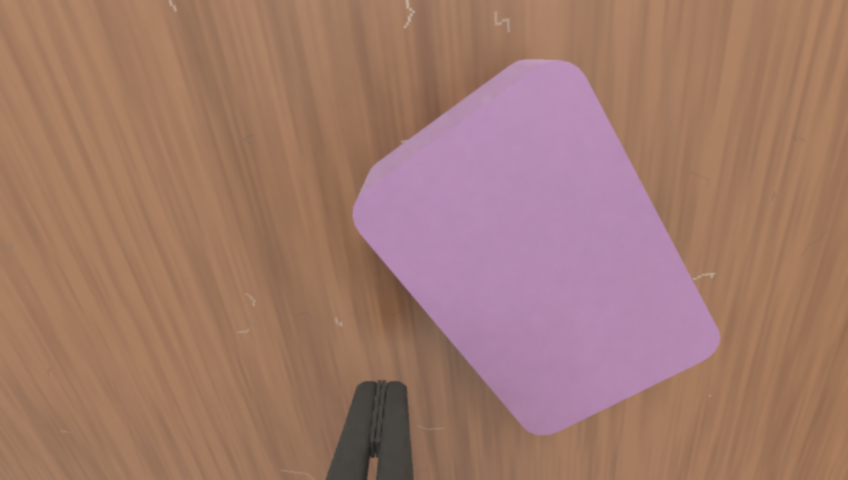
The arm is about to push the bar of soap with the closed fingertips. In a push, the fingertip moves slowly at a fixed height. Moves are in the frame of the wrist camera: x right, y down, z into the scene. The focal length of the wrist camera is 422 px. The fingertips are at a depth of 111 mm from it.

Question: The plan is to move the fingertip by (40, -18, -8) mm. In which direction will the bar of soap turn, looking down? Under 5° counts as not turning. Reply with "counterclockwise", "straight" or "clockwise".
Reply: counterclockwise

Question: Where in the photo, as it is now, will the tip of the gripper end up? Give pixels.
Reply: (541, 325)

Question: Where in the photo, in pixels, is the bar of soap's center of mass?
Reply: (535, 260)

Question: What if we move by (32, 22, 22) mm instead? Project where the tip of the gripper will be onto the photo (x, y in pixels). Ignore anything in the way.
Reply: (491, 432)
